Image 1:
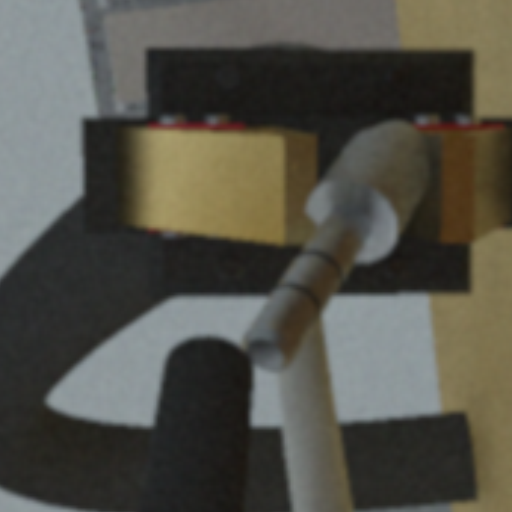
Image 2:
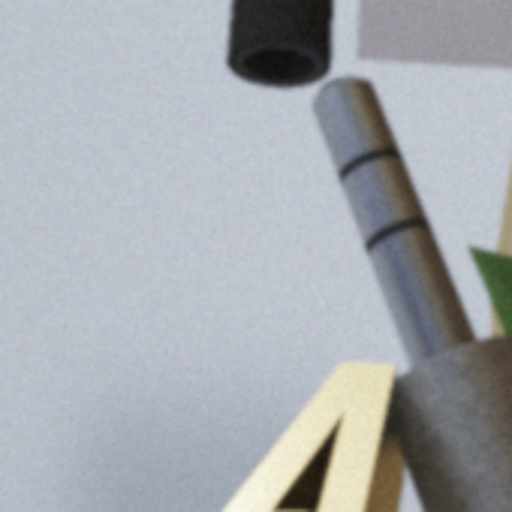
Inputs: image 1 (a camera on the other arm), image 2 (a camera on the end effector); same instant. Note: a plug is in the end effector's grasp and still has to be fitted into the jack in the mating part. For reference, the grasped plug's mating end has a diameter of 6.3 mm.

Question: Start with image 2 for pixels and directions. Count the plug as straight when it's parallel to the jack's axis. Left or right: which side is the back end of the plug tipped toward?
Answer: Right
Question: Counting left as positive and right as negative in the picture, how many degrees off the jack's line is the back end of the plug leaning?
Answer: -19.9°
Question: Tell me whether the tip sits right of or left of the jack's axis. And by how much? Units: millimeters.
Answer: 5.9 mm right
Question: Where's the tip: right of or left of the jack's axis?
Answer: Right
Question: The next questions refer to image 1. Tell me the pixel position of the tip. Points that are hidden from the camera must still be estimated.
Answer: [264, 354]
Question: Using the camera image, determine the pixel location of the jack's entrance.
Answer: [209, 371]
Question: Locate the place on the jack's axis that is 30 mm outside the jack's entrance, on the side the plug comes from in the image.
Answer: [227, 225]
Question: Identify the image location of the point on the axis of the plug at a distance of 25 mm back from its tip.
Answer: [338, 240]
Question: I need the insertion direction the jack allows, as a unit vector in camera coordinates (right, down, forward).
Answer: [-0.03, 0.55, -0.83]
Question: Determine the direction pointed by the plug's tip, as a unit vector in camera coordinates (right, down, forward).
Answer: [-0.37, 0.52, -0.77]
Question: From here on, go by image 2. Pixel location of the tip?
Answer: [339, 88]
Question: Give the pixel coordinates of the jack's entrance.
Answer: [279, 64]
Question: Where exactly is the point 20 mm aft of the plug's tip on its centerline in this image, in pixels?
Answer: [410, 268]
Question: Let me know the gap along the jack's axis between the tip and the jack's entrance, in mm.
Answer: 2.9
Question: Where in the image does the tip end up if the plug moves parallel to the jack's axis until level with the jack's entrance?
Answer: [340, 62]
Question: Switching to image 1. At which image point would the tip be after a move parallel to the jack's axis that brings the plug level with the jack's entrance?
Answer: [263, 371]
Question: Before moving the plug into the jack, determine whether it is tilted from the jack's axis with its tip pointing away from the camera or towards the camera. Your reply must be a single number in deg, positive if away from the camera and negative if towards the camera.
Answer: +2.3
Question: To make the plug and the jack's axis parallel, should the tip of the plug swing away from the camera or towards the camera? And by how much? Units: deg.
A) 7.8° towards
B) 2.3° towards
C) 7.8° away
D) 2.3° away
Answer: B
